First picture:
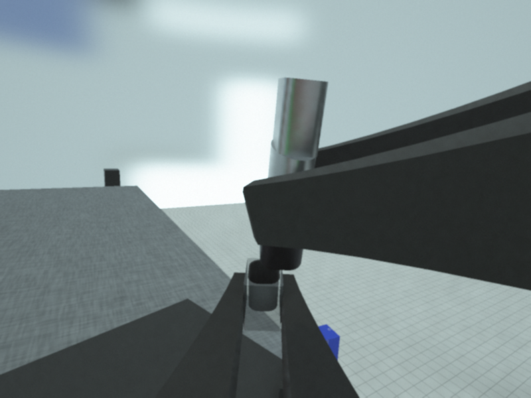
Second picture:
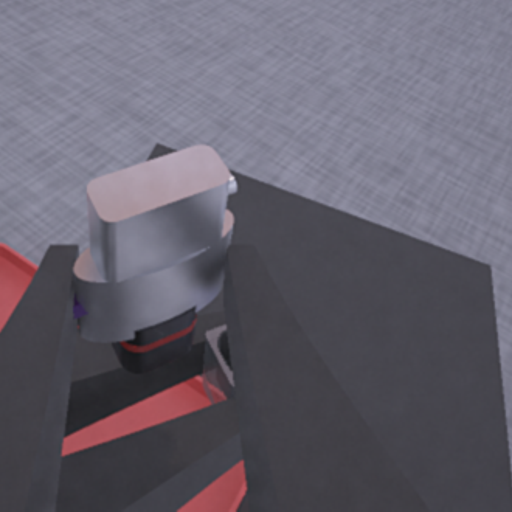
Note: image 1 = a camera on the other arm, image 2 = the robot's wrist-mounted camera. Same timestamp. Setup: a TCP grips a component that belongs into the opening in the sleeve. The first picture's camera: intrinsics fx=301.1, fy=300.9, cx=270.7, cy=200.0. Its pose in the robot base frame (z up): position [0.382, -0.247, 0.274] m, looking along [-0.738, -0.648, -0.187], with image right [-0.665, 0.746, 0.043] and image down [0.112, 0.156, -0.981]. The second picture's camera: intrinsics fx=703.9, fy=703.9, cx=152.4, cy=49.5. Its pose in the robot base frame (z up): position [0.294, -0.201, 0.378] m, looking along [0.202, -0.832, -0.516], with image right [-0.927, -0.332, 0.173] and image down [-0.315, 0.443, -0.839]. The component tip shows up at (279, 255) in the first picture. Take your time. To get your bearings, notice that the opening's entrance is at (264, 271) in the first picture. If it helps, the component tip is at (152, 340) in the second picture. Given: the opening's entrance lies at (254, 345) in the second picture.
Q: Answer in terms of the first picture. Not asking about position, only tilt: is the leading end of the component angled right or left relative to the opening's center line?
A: left
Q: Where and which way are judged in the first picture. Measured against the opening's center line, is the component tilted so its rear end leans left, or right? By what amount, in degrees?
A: right, 3°
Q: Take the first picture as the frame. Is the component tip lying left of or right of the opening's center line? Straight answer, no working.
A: right
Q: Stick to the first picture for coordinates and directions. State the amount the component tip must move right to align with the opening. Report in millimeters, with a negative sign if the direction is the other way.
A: -5.7
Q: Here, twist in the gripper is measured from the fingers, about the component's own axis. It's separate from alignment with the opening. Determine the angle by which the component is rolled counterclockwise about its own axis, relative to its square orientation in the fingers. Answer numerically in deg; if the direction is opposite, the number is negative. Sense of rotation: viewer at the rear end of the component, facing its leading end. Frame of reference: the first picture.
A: 25
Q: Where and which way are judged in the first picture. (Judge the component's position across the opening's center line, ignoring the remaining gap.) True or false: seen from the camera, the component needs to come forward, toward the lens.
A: False
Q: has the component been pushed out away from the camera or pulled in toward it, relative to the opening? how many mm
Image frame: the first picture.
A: pulled in toward the camera, 32.5 mm
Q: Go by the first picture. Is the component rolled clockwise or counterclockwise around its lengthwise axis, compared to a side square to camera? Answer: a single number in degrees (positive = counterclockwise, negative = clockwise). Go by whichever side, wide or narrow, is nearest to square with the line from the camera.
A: 8
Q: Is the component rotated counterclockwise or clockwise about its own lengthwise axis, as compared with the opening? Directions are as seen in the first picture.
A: counterclockwise
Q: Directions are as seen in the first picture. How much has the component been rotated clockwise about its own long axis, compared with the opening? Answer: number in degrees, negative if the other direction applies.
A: -3
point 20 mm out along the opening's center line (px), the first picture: (265, 233)
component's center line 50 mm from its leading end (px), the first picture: (297, 101)
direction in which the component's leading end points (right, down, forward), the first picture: [-0.09, 0.93, 0.36]
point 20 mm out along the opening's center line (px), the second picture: (260, 301)
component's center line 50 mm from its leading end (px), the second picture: (158, 200)
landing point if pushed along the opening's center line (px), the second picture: (152, 405)
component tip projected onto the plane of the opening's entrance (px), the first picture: (275, 322)
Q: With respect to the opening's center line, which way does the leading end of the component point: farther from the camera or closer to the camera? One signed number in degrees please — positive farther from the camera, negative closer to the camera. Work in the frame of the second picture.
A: 3
